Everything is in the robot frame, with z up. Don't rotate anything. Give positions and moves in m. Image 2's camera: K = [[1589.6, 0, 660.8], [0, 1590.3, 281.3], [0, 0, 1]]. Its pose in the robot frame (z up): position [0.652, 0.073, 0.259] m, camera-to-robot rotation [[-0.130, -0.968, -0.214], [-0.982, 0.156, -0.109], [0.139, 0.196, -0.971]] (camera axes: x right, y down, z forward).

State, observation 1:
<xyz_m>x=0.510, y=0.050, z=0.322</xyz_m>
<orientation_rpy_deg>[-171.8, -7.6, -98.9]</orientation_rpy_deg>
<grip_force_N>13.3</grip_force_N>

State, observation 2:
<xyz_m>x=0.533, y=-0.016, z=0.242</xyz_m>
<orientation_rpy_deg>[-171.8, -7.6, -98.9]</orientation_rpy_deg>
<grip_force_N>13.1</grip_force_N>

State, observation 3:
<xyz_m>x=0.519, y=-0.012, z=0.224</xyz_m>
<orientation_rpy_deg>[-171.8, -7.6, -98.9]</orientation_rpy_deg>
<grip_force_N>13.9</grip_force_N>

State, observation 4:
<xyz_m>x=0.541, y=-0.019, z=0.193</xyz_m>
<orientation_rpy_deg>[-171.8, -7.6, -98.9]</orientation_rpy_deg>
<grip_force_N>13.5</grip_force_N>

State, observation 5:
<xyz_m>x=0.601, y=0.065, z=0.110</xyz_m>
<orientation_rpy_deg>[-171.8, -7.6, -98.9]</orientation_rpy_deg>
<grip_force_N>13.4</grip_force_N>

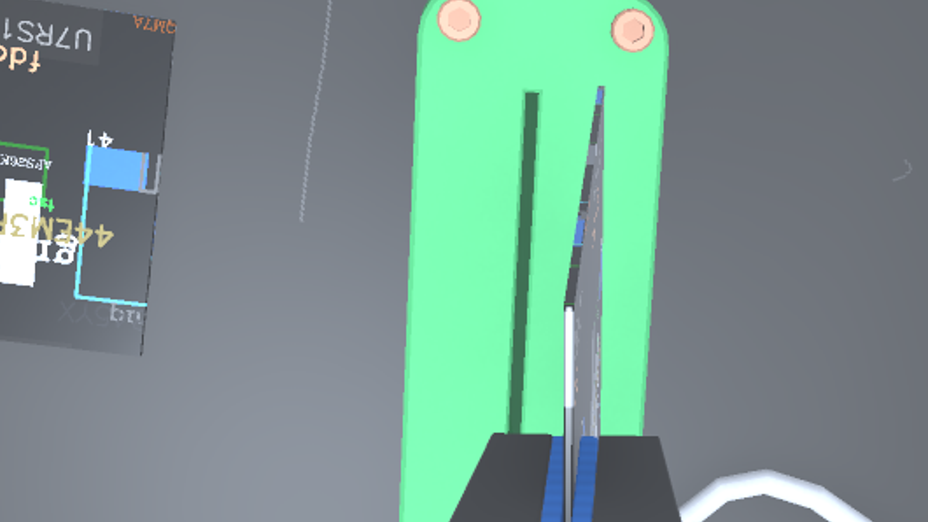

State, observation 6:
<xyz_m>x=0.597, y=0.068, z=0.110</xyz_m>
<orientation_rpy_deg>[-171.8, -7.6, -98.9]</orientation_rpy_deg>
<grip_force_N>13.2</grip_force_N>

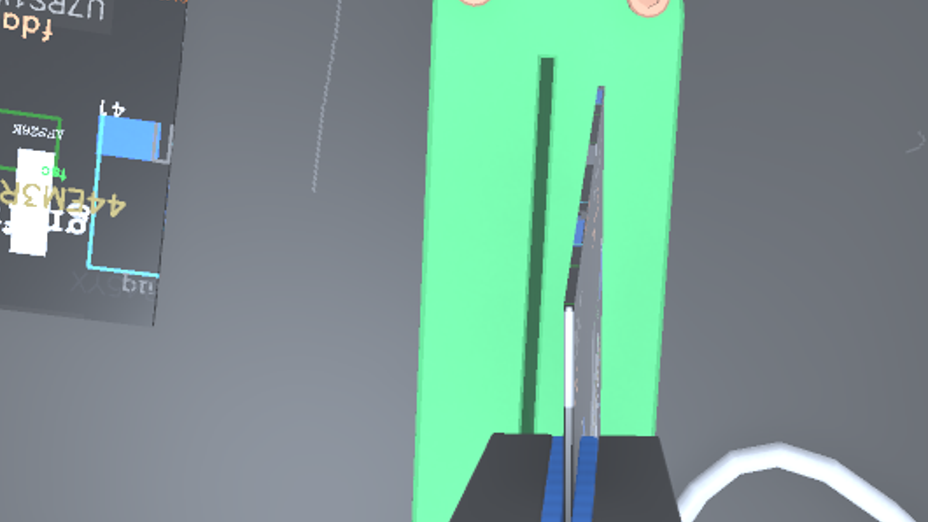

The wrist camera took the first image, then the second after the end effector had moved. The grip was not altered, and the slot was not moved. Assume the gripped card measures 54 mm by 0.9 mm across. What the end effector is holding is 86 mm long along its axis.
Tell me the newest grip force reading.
13.2 N
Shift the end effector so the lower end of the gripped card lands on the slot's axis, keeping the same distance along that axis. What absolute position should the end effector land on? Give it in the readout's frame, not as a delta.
x=0.601, y=0.076, z=0.110
